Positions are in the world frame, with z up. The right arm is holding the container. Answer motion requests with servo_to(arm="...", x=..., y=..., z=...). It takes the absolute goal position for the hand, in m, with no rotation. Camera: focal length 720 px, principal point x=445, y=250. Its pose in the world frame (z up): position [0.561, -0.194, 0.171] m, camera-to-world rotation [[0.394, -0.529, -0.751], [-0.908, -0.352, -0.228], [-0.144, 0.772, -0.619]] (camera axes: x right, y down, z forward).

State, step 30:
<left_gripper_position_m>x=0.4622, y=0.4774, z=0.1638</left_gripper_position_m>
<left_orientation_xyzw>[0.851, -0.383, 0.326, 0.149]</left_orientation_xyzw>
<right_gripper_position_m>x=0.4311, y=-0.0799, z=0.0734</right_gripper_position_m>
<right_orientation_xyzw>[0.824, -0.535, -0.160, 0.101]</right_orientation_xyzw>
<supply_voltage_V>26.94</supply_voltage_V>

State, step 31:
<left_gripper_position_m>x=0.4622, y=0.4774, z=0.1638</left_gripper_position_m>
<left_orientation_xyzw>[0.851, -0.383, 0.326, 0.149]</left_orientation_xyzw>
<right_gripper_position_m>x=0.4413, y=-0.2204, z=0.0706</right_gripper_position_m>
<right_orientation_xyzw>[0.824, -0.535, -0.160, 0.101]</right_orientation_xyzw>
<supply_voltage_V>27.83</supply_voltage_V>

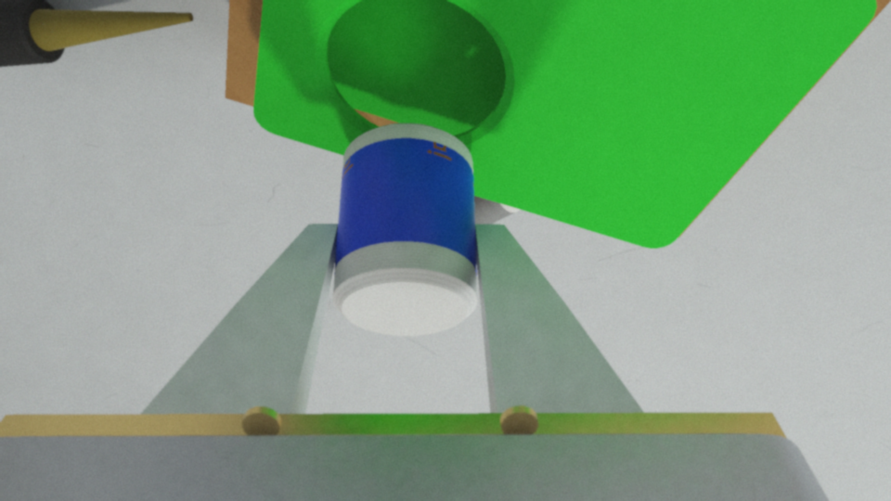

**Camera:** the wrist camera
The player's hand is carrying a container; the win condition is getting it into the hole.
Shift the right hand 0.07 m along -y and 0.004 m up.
servo_to(arm="right", x=0.4413, y=-0.2904, z=0.0746)

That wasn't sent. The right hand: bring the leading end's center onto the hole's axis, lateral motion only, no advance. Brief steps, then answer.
Now at x=0.4413, y=-0.2204, z=0.0706
Move by x=0.0184, y=0.0067, z=0.0000
x: 0.4413 + 0.0184 = 0.4597
y: -0.2204 + 0.0067 = -0.2137
z: 0.0706 + 0.0000 = 0.0706
Final answer: servo_to(arm="right", x=0.4597, y=-0.2137, z=0.0706)

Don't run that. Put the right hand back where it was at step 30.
servo_to(arm="right", x=0.4311, y=-0.0799, z=0.0734)
